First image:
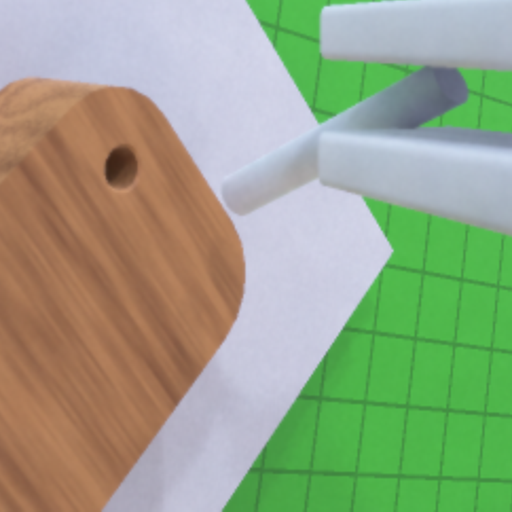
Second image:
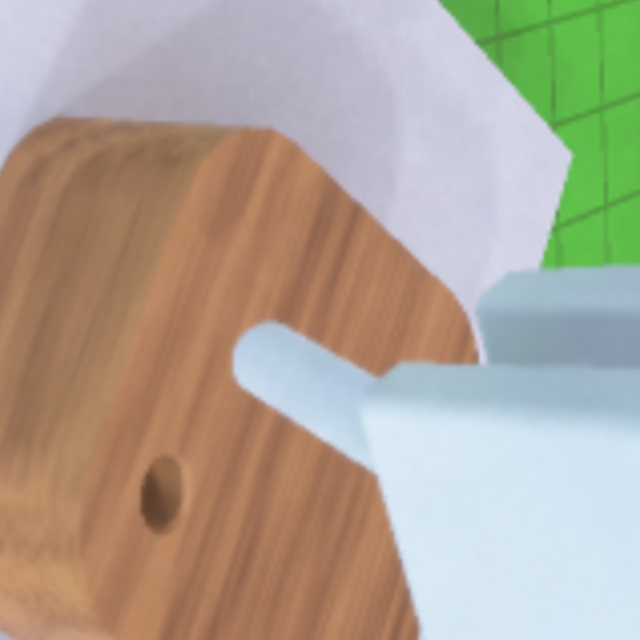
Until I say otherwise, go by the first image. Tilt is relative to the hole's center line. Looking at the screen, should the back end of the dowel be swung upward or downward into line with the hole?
downward
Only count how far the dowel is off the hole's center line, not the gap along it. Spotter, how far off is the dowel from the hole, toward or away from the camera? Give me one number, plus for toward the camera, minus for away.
-9.9 mm
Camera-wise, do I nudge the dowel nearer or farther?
nearer
